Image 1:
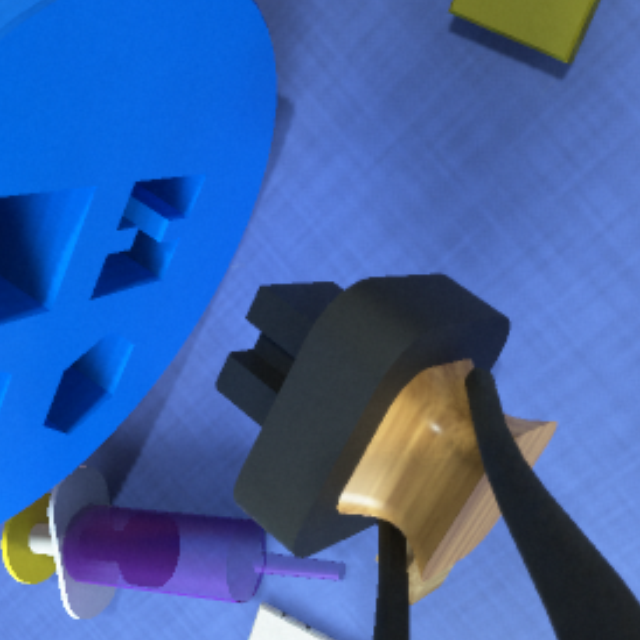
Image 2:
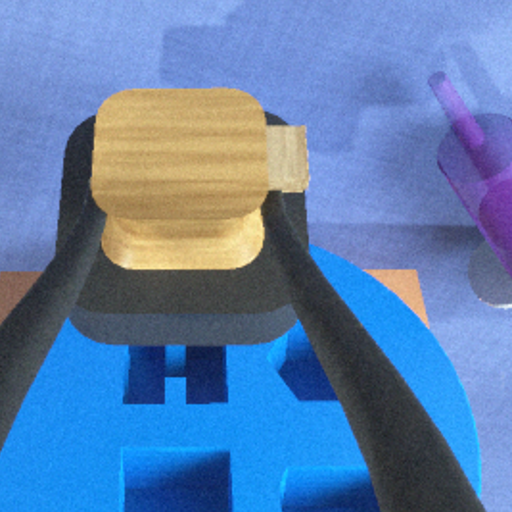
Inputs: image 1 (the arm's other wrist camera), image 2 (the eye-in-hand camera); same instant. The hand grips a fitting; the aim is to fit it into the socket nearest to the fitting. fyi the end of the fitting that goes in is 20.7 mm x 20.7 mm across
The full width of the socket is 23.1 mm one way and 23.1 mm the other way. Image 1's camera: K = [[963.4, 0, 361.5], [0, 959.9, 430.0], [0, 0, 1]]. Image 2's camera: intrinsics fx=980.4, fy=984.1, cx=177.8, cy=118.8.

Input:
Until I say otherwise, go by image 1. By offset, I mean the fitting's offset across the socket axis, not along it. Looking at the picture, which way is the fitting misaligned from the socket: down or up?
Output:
Down
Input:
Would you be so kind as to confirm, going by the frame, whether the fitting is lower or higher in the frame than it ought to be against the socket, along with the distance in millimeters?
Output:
Lower, 2.2 mm
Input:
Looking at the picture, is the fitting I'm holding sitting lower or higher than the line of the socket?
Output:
lower
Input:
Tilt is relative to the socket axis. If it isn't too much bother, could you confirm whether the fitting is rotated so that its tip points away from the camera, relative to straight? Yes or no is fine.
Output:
Yes
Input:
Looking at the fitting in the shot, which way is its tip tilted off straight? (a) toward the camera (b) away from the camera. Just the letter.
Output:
b
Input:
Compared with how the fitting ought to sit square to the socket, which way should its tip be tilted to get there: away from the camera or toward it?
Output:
Toward it
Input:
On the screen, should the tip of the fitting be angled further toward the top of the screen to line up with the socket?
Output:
No
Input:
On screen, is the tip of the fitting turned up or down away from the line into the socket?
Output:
up
